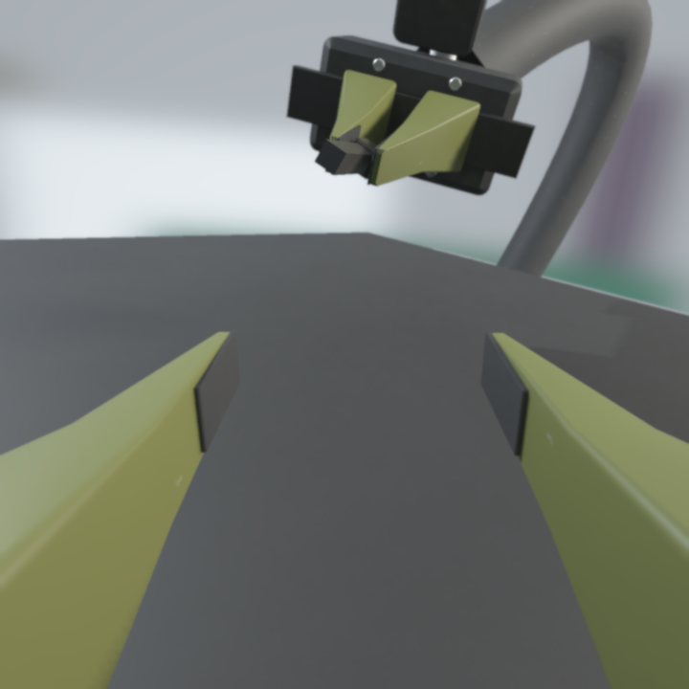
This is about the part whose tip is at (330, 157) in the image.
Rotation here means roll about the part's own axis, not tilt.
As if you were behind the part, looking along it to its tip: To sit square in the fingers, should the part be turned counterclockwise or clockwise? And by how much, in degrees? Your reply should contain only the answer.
Clockwise, 18°

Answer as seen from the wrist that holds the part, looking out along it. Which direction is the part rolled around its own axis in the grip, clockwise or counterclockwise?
Counterclockwise

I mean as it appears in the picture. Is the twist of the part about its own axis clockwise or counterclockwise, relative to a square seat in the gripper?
Clockwise

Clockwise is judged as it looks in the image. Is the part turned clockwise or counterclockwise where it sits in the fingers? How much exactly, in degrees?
Clockwise, 18°
